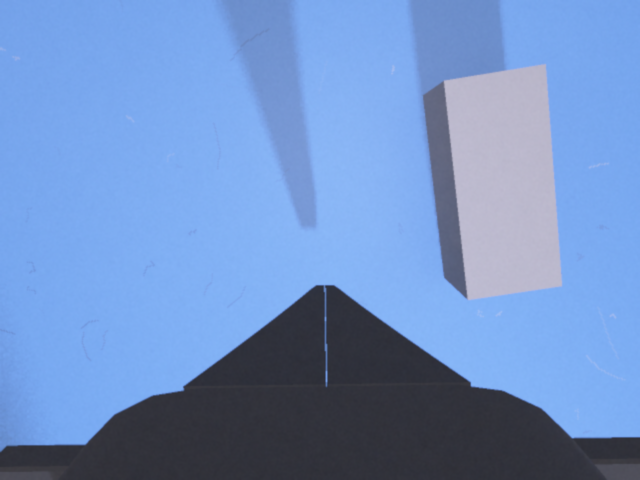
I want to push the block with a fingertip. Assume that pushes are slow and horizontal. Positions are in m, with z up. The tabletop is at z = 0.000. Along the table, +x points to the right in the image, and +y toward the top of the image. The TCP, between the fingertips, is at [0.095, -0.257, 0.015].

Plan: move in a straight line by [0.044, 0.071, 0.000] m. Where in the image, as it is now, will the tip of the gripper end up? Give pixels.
[457, 92]

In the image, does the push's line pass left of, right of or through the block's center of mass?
Left of it

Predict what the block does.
It slides, and turns clockwise by about 20° (seen from above).
